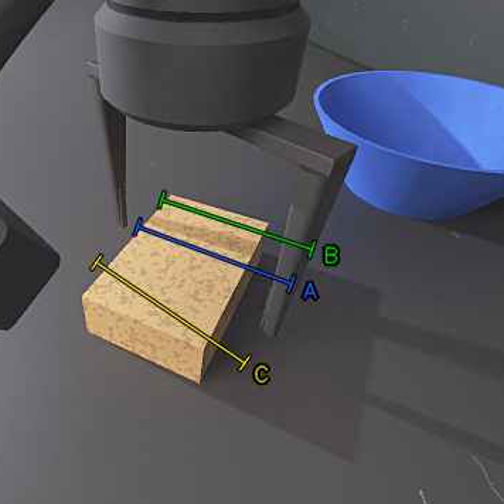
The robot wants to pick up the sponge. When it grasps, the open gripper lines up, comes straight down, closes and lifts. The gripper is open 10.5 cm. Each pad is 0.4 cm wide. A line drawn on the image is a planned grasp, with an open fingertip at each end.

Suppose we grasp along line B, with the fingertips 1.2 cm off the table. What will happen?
The fingers miss it, and close on air.
